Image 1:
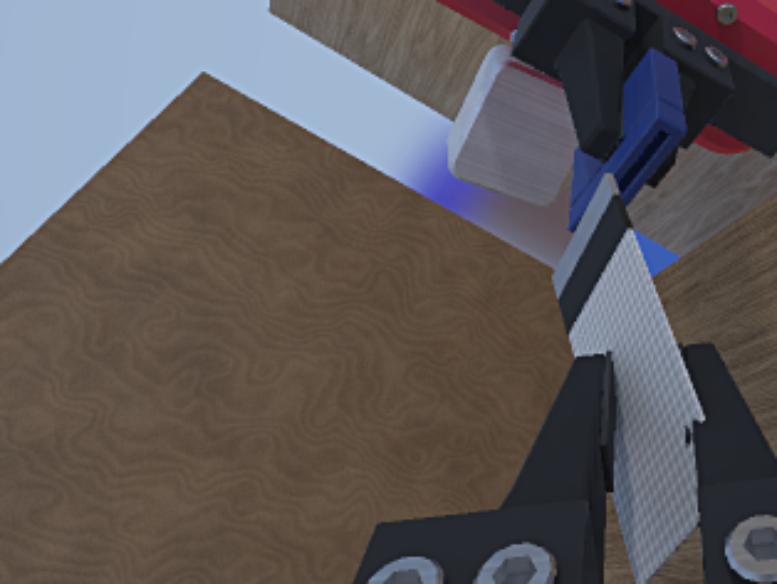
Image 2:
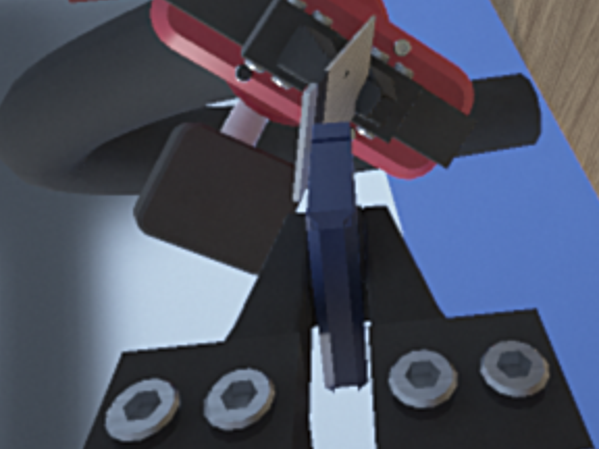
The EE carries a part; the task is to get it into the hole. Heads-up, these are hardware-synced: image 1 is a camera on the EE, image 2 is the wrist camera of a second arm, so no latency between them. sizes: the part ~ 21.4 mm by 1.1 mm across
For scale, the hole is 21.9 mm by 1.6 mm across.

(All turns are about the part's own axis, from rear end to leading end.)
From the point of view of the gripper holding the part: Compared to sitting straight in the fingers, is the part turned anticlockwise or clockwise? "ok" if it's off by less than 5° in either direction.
Clockwise
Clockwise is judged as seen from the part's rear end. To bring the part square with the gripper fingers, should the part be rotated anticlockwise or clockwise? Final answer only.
Anticlockwise
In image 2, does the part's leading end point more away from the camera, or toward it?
Toward
